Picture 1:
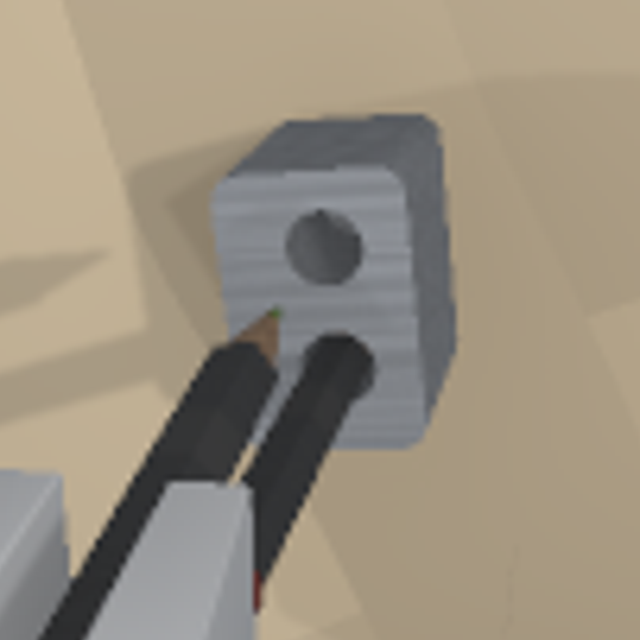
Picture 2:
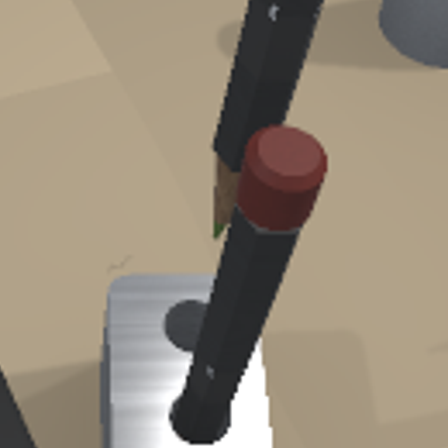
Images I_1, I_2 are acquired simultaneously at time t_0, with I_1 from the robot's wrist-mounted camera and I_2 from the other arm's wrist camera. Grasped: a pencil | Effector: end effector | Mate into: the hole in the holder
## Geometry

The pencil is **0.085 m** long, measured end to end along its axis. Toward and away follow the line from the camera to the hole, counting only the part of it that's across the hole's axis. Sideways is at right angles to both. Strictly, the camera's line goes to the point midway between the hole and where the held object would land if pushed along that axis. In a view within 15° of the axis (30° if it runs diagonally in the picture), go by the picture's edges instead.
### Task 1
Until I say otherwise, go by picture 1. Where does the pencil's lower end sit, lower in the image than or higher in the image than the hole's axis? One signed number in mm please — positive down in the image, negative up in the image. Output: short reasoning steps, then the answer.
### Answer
Leading end at (277, 309), hole at (324, 248)
Gap along the axis ≈ 24.3 mm
Pushed straight in, it lands at (324, 242)
Its miss has a component of 6.0 px up in the image
Scale that way ≈ 7.77 px/mm
Offset = 6.0 / 7.77 = 0.8 mm
Answer: -0.8
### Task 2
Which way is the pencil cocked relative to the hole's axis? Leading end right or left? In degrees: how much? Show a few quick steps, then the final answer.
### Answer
Leading end at (277, 309)
30 mm back along its center line: (215, 422)
If it were straight, that would be at (201, 421)
The difference has a component of 13.8 px right
At about 10.38 px/mm, that's 13.8 / 10.38 = 1.3 mm
Its rear end leans asin(1.3 / 30) = 2° that way, so its leading end points left
Answer: 2° left
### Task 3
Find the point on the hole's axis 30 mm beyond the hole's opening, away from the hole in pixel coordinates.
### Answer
(264, 334)
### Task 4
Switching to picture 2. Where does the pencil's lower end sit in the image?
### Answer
(215, 237)
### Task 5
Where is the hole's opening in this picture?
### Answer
(193, 326)
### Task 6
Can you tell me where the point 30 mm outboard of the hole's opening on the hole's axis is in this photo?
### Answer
(221, 218)
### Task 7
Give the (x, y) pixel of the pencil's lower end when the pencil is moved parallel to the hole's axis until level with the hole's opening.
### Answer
(193, 322)
